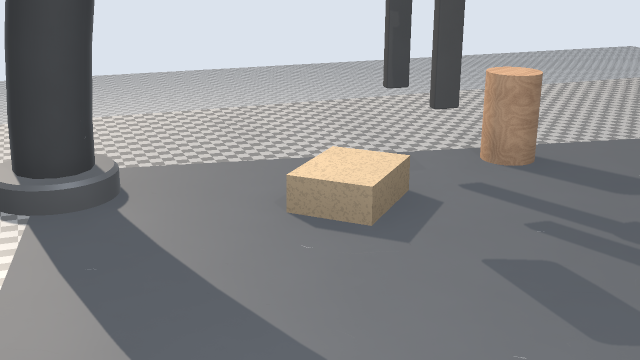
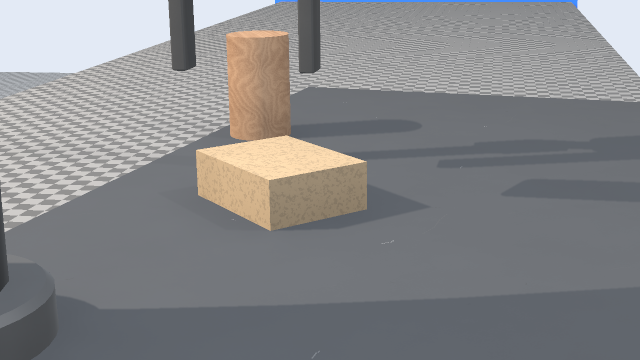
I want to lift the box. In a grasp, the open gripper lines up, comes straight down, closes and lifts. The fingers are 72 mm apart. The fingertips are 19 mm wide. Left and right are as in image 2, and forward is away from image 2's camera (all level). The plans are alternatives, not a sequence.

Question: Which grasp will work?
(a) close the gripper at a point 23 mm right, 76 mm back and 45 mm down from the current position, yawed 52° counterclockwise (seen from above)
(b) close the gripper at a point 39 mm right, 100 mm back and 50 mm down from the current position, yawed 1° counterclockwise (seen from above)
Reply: (a)
